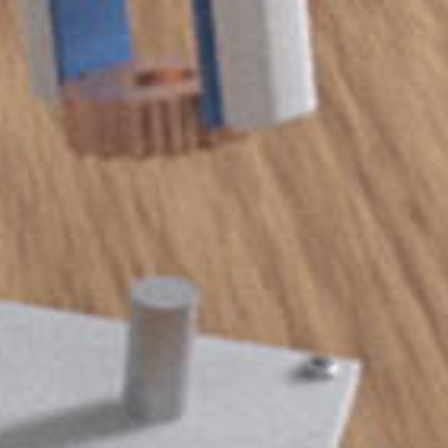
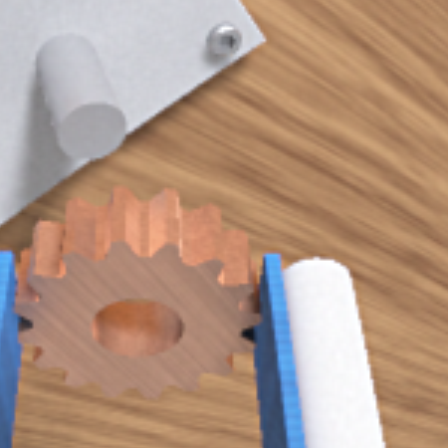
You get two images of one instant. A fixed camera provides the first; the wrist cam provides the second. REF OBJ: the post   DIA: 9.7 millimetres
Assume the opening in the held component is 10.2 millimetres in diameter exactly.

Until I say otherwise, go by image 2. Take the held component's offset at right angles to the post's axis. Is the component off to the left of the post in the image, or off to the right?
It's off to the left.
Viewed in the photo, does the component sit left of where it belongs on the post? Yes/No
Yes
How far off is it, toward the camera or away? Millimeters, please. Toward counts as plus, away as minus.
-2.1 mm
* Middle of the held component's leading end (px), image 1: (166, 134)
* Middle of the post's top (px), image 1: (164, 291)
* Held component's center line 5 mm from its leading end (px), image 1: (162, 98)
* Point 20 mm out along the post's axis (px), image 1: (175, 165)
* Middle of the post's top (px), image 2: (92, 132)
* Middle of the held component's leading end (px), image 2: (137, 275)
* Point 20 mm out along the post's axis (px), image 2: (128, 230)
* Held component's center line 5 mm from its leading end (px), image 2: (137, 307)
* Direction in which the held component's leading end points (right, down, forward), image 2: [0.00, -0.78, 0.63]
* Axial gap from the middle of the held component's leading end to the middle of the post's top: 25.3 mm
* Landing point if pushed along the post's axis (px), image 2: (91, 145)
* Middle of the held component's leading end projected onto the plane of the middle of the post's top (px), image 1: (152, 295)
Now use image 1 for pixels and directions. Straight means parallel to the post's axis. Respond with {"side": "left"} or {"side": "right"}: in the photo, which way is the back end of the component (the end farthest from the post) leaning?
{"side": "left"}
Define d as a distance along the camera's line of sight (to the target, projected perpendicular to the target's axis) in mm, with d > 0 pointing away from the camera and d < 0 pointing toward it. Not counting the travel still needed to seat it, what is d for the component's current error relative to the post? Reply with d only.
-1.4
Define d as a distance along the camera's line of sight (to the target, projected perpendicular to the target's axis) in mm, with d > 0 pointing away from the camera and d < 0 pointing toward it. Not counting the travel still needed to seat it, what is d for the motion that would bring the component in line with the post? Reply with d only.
1.4
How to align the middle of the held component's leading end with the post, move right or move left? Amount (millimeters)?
1.7 mm right
